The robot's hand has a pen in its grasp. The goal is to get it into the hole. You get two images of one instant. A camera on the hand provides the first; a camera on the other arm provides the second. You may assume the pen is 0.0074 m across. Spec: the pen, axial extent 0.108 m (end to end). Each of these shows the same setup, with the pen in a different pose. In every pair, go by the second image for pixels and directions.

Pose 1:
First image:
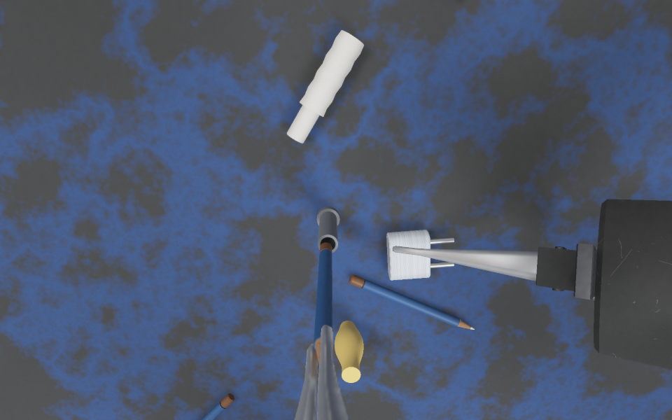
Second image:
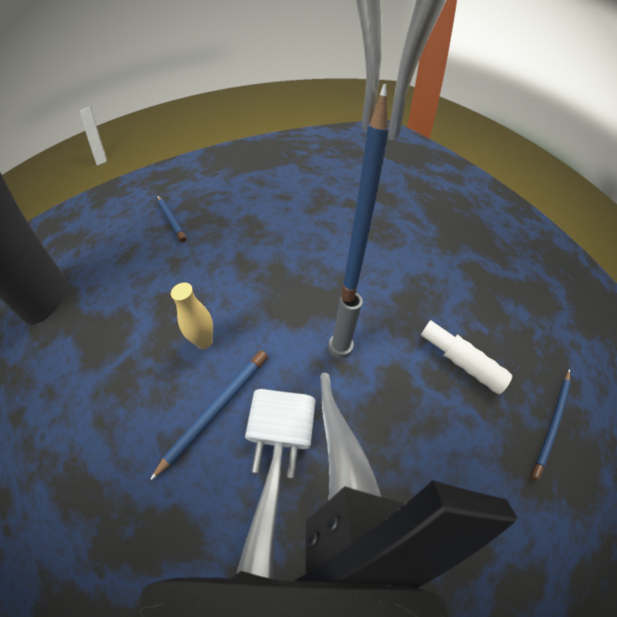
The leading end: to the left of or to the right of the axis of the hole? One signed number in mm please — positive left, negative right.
2.1

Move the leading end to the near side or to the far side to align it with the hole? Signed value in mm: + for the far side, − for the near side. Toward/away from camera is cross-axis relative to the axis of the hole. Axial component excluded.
-1.0

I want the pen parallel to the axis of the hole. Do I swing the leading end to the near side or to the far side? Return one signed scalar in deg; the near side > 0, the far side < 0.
0.0

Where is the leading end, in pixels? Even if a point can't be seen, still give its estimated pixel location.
(347, 297)

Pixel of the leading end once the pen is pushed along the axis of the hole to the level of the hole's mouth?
(347, 297)

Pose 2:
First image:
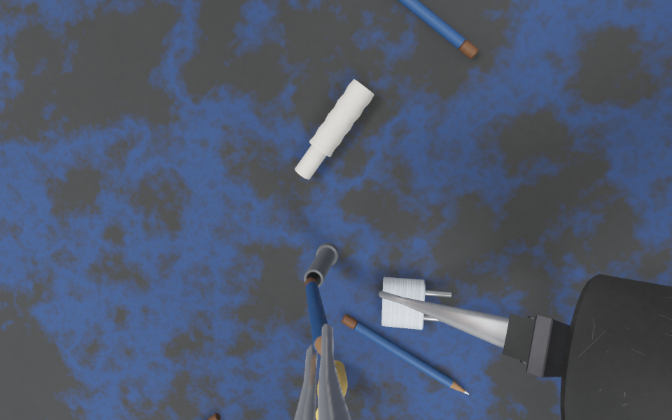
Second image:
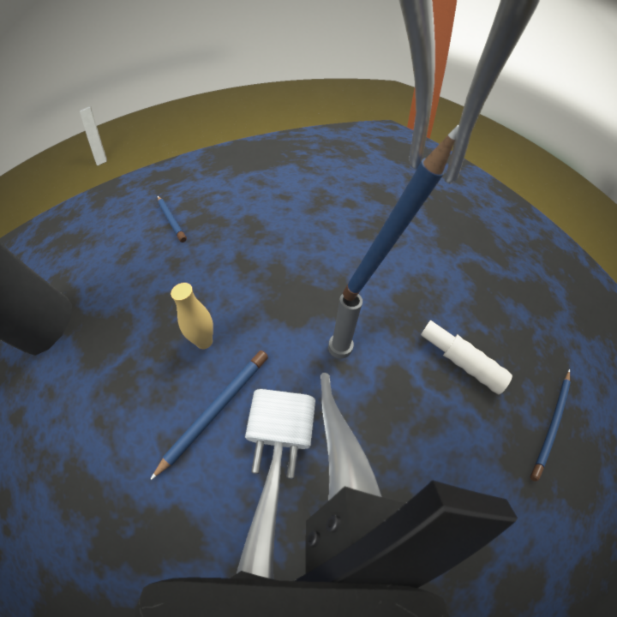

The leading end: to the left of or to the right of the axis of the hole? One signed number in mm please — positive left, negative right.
1.8

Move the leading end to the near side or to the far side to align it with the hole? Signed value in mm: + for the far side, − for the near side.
-0.9

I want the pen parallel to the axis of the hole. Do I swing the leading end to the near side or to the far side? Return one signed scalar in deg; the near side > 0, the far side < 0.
14.3

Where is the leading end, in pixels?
(349, 295)

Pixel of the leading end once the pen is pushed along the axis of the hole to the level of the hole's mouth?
(348, 298)

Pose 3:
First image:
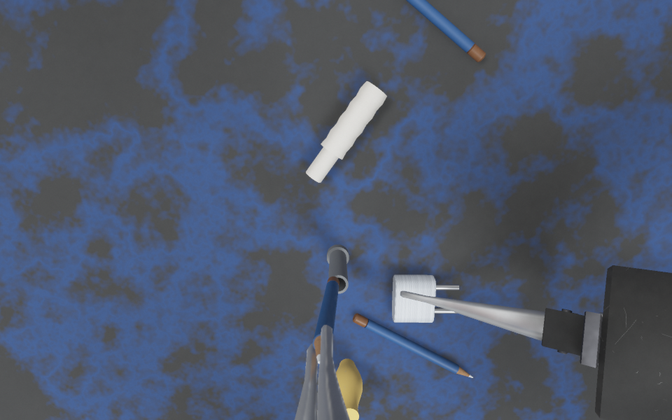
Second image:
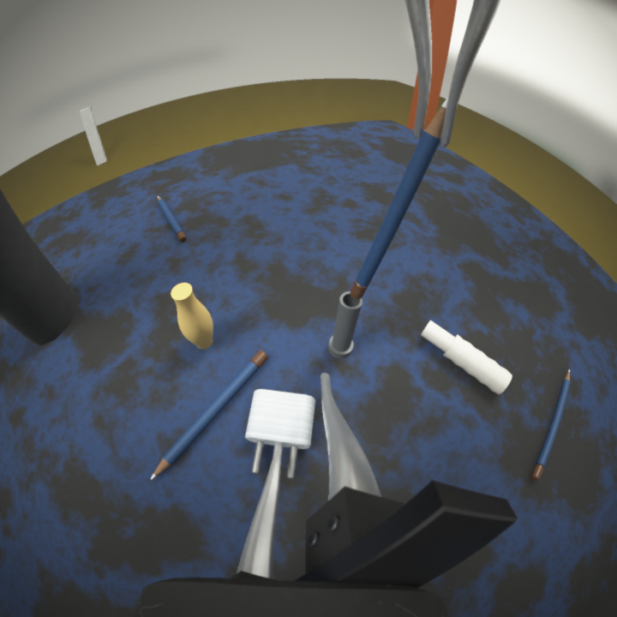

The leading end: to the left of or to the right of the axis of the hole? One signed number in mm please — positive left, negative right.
-1.8

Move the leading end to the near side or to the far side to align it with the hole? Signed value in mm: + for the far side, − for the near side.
-3.3

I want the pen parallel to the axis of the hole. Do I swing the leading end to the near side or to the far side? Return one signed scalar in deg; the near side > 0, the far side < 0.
-3.9

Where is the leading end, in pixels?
(355, 294)

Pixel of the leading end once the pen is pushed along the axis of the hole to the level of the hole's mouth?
(355, 296)

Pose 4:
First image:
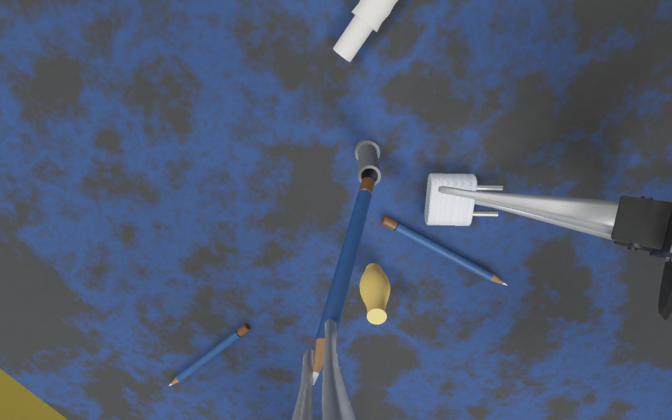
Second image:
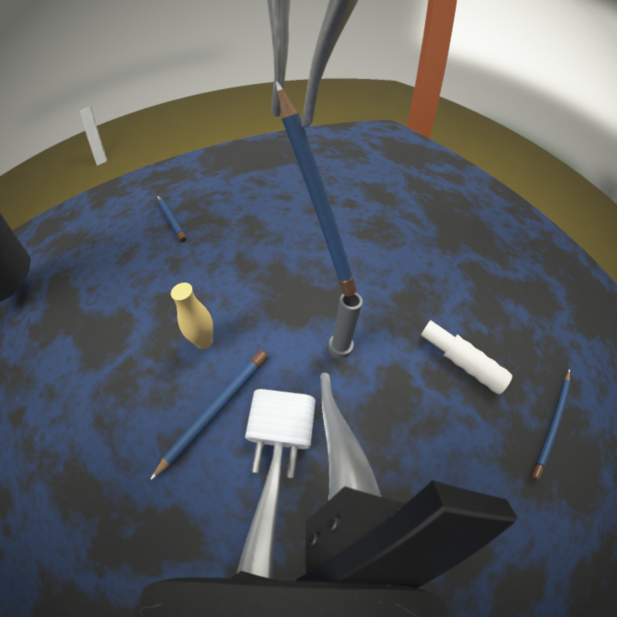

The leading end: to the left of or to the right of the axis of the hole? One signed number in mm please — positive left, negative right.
1.3

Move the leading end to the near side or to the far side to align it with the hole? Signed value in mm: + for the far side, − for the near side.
-0.4

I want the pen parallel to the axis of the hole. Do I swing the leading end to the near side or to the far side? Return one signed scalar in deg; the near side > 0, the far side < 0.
-8.6

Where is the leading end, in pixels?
(350, 293)

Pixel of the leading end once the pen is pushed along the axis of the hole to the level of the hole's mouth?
(349, 298)

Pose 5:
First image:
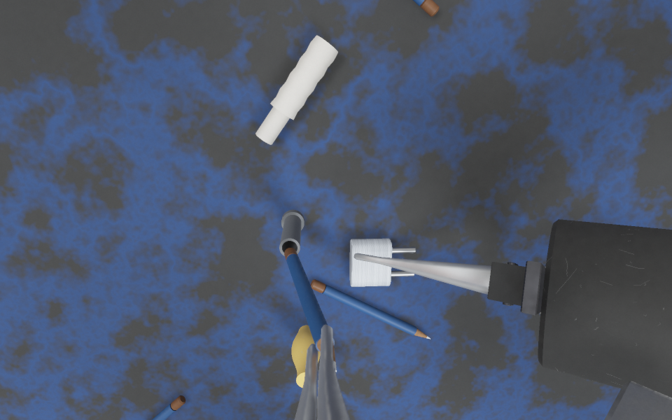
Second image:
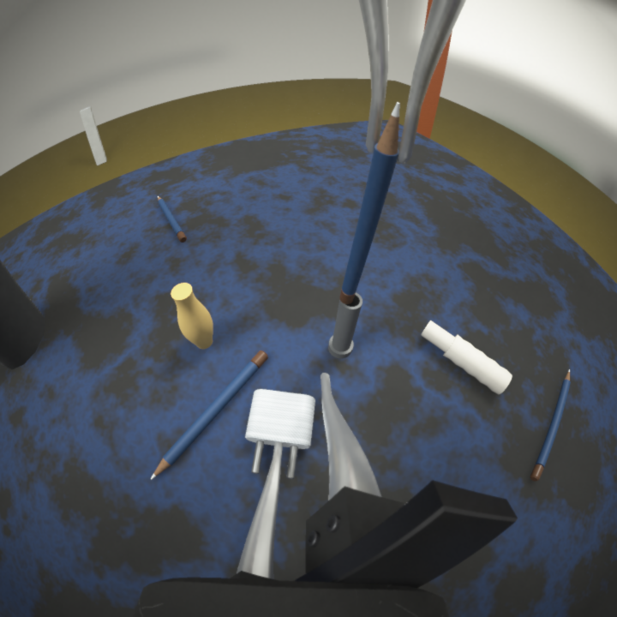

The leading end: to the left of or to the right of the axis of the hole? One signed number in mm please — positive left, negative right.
2.8

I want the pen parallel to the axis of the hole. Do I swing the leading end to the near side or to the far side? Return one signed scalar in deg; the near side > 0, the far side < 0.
10.7

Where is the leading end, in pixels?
(346, 299)

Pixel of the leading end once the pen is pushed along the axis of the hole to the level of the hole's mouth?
(345, 299)

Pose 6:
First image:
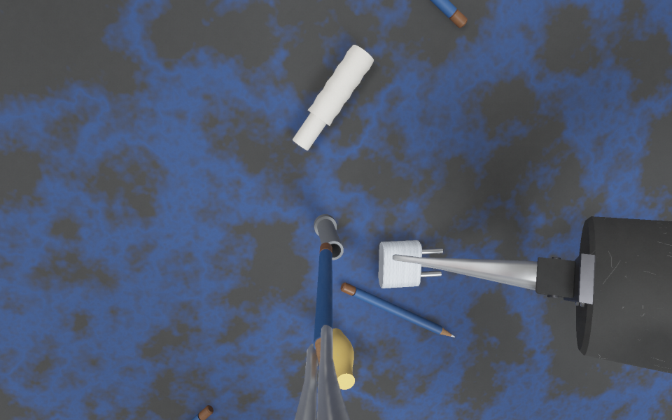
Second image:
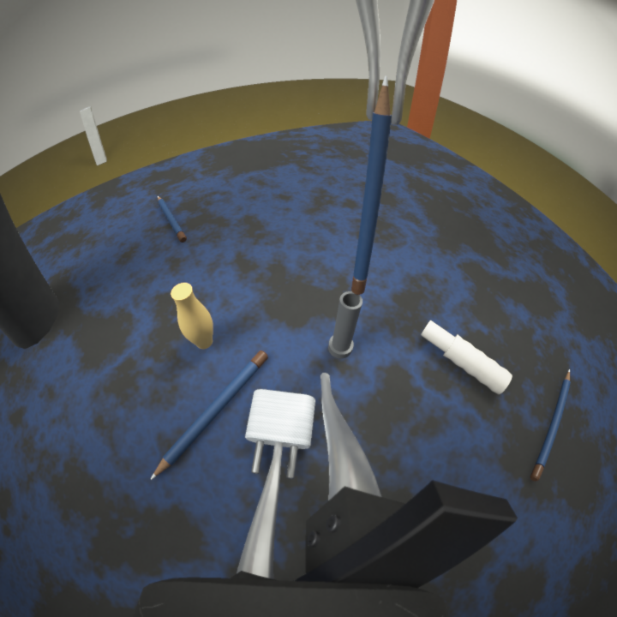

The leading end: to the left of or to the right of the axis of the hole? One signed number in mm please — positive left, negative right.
-2.3

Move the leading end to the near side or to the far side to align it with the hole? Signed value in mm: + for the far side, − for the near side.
-5.3

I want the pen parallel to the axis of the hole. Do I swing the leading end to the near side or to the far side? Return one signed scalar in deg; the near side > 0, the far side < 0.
-6.5

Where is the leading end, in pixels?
(357, 291)

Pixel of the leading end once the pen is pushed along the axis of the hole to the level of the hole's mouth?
(357, 293)
